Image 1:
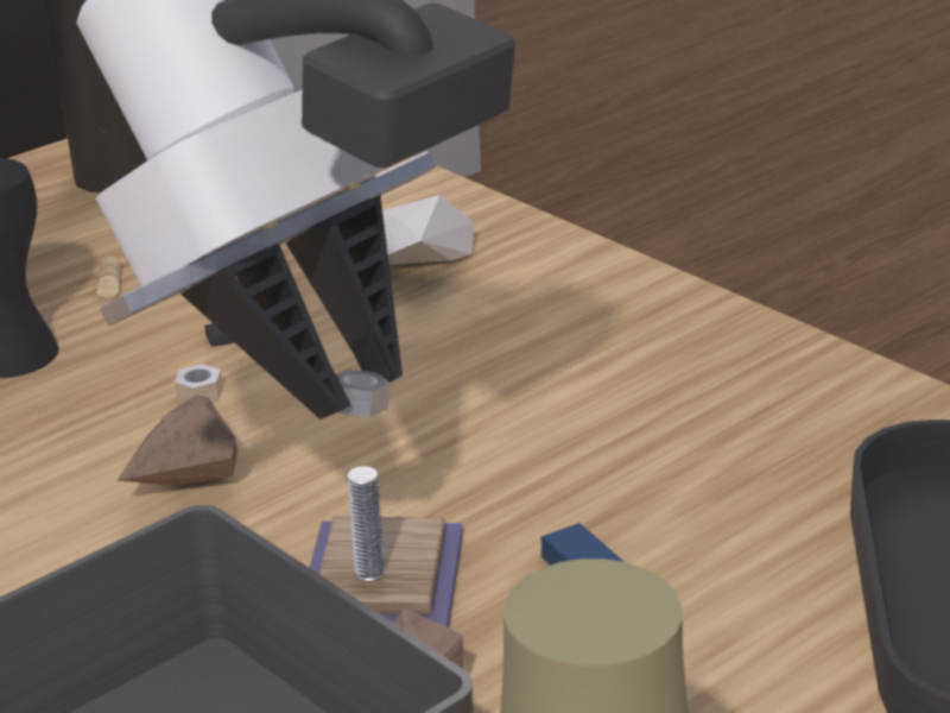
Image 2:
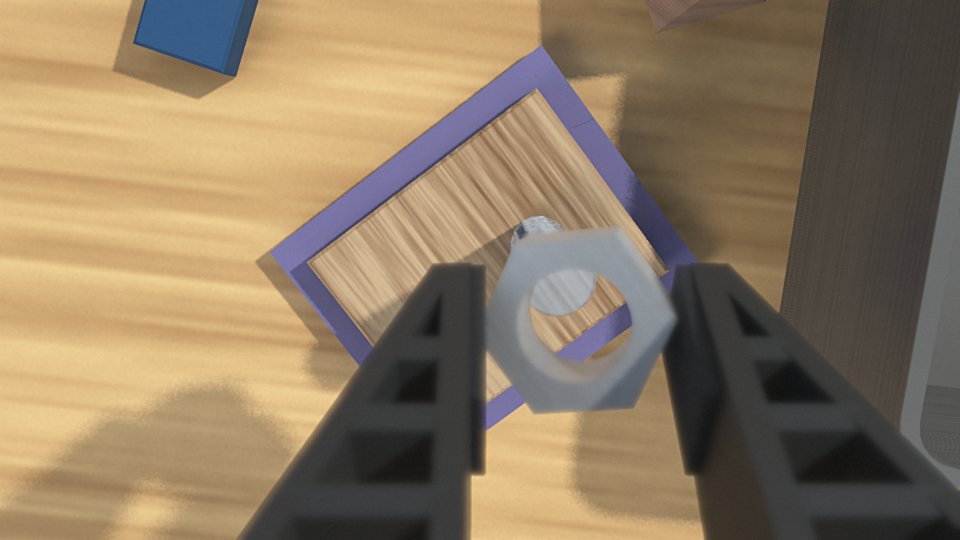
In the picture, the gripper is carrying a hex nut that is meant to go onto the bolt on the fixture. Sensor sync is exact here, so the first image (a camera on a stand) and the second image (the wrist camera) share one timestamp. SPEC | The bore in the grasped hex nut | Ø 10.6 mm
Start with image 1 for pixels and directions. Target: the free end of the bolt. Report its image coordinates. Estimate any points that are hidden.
(362, 474)

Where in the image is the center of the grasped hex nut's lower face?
(358, 406)

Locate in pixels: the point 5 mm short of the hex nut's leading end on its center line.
(359, 390)

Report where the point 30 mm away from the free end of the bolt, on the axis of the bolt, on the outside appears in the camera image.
(356, 391)

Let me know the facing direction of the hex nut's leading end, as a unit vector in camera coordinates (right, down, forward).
[-0.09, 0.93, 0.35]

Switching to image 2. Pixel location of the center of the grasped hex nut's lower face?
(582, 309)

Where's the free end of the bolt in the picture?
(557, 279)

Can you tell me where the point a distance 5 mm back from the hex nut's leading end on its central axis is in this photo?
(577, 319)

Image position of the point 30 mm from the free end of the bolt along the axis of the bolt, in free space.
(583, 328)

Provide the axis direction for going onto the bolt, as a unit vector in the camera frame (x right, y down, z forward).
[0.00, -0.14, 0.99]

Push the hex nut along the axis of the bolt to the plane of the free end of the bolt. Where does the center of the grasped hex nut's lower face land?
(560, 272)

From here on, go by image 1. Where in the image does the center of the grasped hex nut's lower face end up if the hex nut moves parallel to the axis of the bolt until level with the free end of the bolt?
(363, 475)

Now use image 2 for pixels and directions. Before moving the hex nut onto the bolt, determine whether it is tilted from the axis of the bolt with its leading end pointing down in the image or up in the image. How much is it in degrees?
0°

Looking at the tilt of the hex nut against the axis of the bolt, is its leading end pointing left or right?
right

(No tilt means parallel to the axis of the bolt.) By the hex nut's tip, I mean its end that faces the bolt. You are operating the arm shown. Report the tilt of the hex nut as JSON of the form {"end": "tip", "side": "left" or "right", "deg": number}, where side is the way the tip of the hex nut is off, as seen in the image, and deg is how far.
{"end": "tip", "side": "right", "deg": 11}

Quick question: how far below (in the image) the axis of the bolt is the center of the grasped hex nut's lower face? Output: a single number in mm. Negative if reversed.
-1.0

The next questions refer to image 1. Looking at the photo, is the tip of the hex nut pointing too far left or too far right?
It's pointing too far left.
